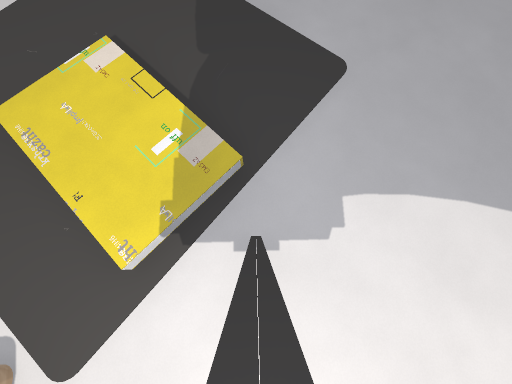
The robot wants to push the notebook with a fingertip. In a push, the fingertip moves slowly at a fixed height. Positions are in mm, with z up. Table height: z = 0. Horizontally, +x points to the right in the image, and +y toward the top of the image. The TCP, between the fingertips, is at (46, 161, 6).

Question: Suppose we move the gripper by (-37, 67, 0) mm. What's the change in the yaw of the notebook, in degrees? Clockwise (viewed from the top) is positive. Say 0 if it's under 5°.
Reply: -18

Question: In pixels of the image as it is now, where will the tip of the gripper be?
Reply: (194, 134)

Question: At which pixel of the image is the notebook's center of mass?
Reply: (117, 138)

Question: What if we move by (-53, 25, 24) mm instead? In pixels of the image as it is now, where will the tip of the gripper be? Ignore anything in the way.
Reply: (142, 186)
